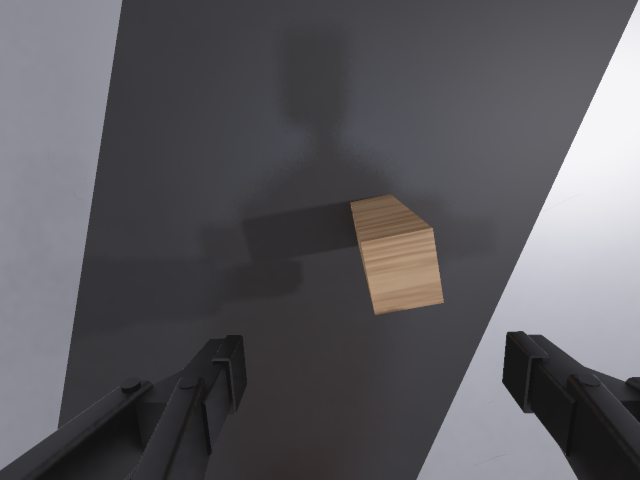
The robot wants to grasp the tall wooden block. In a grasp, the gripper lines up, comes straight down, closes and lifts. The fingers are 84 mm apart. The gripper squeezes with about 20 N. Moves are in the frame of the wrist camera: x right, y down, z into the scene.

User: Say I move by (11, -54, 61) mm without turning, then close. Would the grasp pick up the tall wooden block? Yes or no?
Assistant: Yes

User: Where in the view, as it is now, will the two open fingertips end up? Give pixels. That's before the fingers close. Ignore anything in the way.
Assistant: (292, 211) and (463, 205)

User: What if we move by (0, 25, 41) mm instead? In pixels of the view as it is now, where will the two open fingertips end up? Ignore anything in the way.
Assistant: (264, 386) and (455, 384)

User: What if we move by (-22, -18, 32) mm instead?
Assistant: (207, 293) and (409, 289)

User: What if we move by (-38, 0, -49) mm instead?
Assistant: (6, 438) and (429, 439)
